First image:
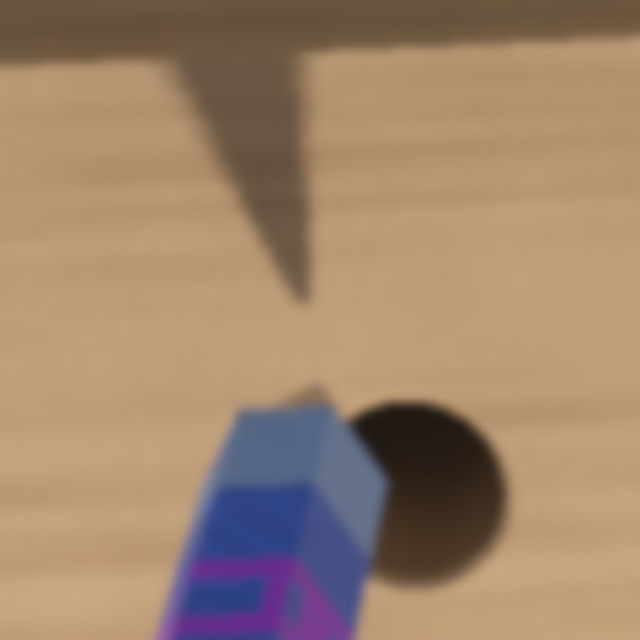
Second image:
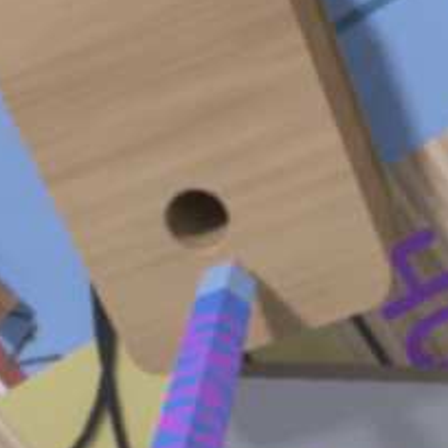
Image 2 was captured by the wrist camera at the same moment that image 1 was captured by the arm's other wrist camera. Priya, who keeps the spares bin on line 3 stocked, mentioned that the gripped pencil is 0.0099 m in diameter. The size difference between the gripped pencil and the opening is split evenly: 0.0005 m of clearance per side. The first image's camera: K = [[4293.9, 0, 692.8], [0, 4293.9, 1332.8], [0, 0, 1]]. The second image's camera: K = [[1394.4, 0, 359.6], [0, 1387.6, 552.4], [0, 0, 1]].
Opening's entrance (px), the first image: (410, 493)
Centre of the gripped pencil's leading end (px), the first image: (316, 393)
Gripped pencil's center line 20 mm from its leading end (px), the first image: (282, 529)
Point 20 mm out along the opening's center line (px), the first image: (384, 632)
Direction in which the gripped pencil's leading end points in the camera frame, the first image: [0.01, -0.54, 0.84]
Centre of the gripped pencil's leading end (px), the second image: (235, 260)
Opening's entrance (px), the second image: (197, 221)
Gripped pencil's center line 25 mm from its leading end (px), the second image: (221, 316)
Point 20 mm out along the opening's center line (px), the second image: (183, 263)
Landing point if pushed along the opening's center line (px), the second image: (237, 252)
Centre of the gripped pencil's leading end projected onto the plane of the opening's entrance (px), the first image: (322, 370)
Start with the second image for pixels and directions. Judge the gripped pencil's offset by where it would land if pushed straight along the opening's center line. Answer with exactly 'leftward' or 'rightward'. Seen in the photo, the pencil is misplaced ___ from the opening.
rightward
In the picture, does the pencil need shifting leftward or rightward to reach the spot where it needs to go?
It needs shifting leftward.
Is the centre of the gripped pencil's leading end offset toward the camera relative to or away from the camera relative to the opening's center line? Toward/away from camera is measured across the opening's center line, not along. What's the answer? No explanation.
Away
